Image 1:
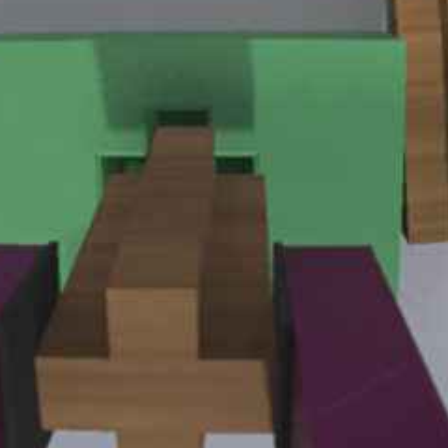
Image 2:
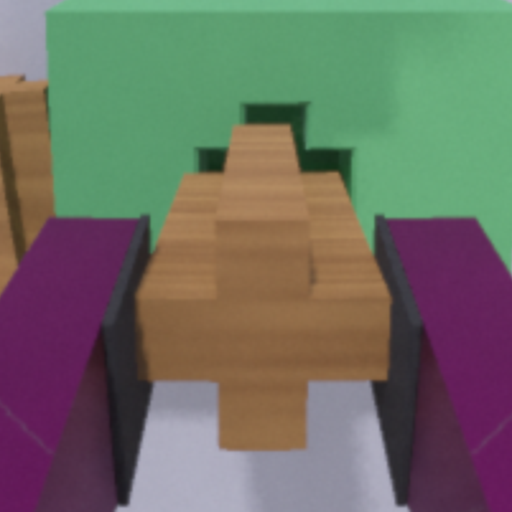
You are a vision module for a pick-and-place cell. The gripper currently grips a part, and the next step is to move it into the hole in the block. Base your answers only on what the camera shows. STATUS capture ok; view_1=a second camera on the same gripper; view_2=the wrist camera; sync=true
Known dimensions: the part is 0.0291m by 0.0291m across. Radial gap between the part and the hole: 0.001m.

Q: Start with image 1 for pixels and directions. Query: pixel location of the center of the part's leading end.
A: [187, 200]

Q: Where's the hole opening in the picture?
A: [177, 187]

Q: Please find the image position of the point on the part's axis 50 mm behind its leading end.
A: [168, 318]

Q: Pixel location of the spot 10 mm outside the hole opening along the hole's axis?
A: [173, 198]

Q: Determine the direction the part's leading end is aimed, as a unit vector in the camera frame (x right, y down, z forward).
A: [0.00, -0.30, 0.95]

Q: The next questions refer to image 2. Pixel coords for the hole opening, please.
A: [275, 180]

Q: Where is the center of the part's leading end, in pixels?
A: [261, 200]

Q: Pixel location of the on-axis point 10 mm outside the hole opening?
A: [276, 197]

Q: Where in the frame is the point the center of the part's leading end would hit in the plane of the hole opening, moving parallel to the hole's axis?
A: [261, 180]

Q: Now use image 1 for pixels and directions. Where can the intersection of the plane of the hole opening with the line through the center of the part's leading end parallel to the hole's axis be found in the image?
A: [191, 187]

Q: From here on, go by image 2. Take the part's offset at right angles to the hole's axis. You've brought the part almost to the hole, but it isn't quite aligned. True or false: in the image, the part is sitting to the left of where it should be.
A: True

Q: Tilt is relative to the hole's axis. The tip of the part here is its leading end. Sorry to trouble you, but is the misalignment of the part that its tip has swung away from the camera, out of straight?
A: Yes

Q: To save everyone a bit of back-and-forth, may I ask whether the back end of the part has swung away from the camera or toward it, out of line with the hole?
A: Toward

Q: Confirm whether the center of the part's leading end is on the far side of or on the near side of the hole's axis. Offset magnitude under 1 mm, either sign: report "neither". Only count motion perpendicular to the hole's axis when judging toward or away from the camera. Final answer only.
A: neither

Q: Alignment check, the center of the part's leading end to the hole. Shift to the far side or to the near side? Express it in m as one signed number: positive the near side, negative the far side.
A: 0.000

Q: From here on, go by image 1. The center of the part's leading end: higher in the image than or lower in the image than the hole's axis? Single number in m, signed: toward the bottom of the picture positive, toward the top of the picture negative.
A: 0.000
